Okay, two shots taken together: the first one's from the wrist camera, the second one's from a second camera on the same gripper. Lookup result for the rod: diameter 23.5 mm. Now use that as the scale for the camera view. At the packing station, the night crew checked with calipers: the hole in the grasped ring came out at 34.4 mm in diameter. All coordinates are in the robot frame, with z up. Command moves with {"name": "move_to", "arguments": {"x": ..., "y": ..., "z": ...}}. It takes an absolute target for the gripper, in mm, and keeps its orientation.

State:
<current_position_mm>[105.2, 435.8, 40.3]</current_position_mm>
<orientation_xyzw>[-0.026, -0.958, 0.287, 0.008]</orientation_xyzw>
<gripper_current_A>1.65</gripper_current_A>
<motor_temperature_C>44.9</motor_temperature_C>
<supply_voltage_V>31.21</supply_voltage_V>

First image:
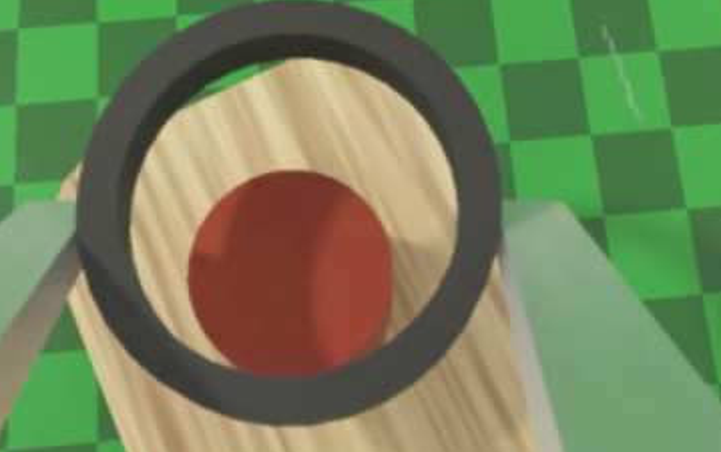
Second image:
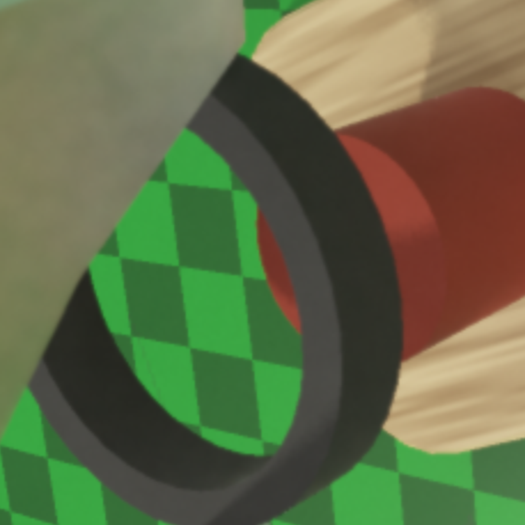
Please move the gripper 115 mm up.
{"name": "move_to", "arguments": {"x": 105.2, "y": 435.8, "z": 155.3}}
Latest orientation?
[-0.026, -0.958, 0.287, 0.008]
